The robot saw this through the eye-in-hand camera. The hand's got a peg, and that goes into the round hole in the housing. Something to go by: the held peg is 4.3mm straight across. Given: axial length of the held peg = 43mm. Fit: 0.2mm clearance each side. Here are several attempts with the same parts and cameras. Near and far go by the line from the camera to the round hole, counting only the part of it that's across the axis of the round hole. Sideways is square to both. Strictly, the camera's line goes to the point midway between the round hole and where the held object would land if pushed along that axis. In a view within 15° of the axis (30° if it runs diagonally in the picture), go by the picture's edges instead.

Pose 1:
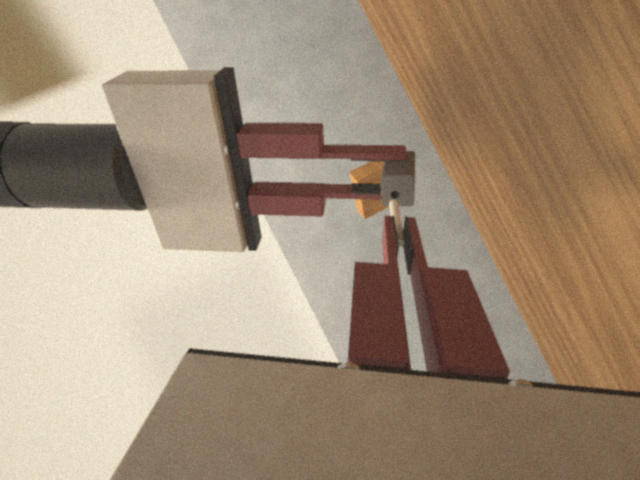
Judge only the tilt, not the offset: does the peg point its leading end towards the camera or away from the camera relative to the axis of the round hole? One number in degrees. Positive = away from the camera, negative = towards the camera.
12
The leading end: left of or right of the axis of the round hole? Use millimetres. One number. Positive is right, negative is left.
0
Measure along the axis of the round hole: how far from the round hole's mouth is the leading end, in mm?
6 mm

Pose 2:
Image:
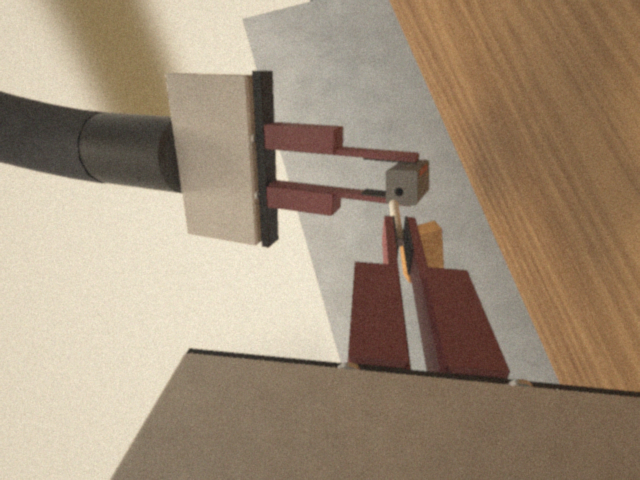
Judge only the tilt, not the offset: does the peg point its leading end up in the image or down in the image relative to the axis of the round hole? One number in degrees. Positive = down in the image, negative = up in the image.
-3
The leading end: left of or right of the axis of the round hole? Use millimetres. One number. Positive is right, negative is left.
0
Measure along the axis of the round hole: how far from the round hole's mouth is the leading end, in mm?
7 mm

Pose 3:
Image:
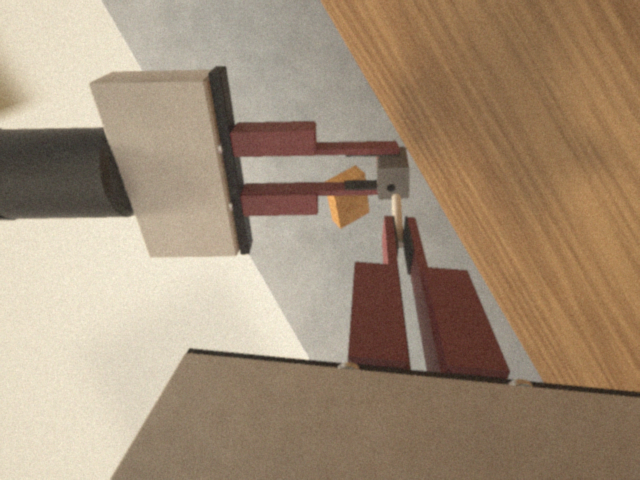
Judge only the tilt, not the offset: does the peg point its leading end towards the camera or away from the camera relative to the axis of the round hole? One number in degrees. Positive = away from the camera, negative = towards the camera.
3
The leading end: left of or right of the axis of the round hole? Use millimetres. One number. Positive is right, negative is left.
2
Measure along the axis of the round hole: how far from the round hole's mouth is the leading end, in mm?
12 mm

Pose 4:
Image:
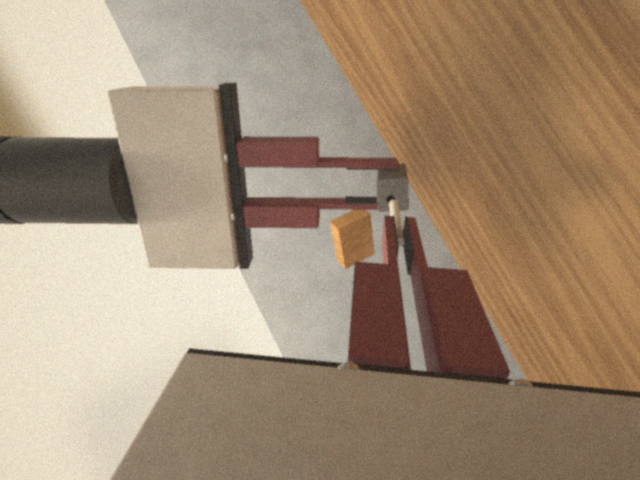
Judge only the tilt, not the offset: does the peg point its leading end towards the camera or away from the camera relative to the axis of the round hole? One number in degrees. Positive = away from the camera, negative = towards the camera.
0
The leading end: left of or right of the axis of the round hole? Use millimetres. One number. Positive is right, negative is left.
2
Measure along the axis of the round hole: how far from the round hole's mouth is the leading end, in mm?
11 mm

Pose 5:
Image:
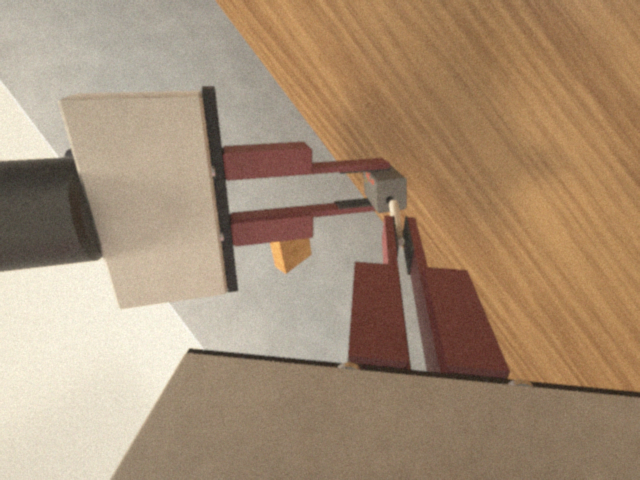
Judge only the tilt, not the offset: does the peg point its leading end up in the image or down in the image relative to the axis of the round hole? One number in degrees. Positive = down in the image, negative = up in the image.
0
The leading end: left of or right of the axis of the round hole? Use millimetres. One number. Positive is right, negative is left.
-2
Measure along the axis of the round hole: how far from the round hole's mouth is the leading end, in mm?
11 mm

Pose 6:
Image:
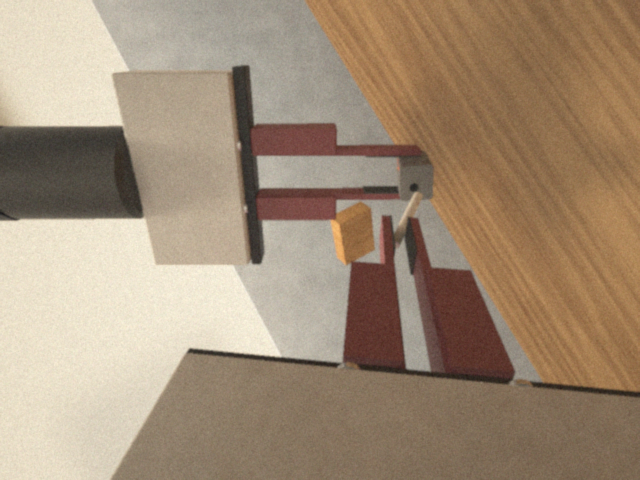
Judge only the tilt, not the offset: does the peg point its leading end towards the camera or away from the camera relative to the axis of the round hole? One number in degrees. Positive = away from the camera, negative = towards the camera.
-3
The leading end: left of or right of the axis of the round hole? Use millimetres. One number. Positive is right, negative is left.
1
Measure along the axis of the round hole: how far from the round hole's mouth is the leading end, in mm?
8 mm

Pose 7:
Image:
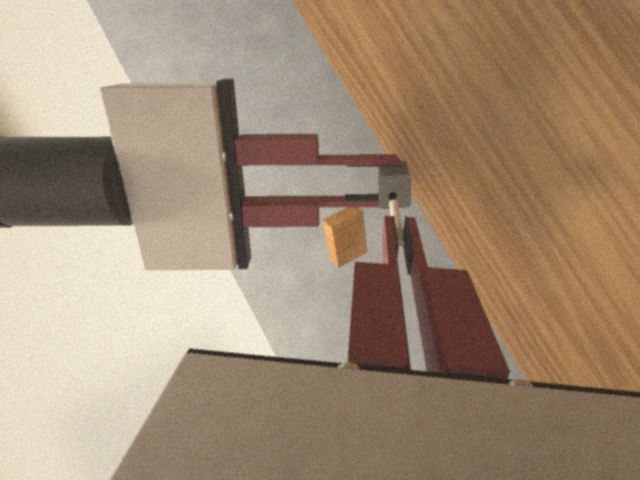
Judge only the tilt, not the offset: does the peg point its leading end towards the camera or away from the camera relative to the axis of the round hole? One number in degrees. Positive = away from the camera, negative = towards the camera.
0
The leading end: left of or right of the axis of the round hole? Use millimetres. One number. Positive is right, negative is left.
0
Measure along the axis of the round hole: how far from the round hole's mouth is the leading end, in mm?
10 mm
